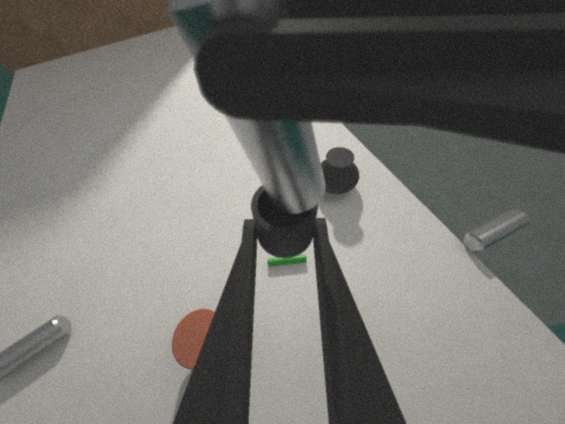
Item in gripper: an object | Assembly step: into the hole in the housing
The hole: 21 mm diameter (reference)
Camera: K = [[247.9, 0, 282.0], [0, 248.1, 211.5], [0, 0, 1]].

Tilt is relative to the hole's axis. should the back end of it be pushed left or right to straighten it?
right

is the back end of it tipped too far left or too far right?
left

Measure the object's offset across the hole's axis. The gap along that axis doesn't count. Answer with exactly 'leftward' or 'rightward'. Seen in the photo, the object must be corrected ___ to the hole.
leftward

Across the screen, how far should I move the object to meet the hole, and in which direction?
5 mm to the left

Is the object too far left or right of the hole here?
right

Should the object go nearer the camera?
Yes
